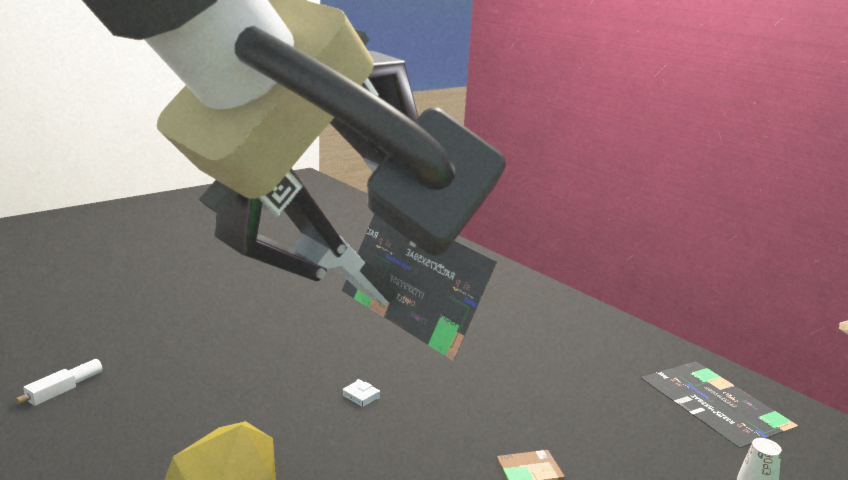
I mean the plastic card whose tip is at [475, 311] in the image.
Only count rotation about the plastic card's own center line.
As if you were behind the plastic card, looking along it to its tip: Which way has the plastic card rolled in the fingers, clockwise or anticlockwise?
Clockwise

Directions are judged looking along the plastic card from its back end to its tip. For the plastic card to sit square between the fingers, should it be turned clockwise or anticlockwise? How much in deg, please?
Anticlockwise, 23°
